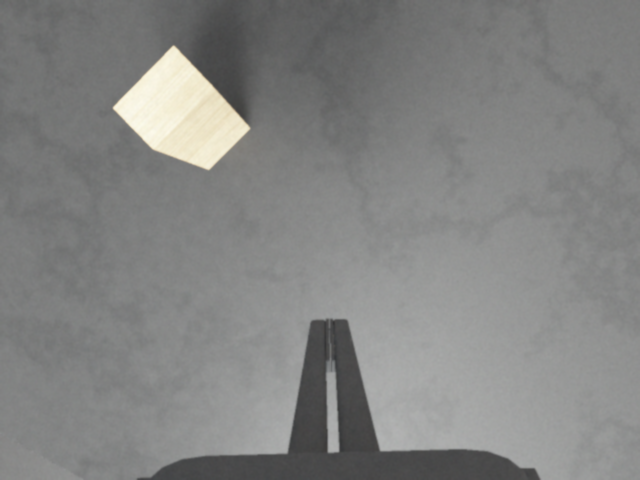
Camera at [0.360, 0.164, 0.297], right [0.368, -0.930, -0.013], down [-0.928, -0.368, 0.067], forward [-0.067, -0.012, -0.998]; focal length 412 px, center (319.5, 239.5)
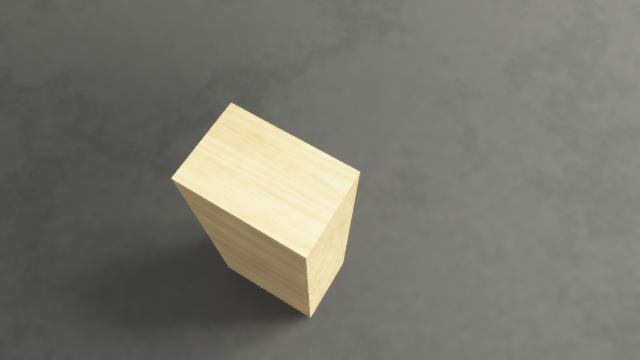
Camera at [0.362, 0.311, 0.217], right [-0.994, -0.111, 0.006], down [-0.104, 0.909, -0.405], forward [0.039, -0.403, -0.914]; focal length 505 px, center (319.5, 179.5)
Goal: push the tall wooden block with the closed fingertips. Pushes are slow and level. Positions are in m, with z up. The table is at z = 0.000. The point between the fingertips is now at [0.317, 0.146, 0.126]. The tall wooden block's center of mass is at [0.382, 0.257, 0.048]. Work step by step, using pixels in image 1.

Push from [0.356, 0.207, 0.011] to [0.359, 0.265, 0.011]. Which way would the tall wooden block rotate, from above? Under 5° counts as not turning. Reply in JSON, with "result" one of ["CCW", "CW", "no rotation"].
Center of mass: [194, 120]
Path: [265, 195] to [189, 159]
Looking along the push, its line passes 0.023 m left of the center of mass.
Pushing on the left turns it clockwise.
Answer: {"result": "CW"}
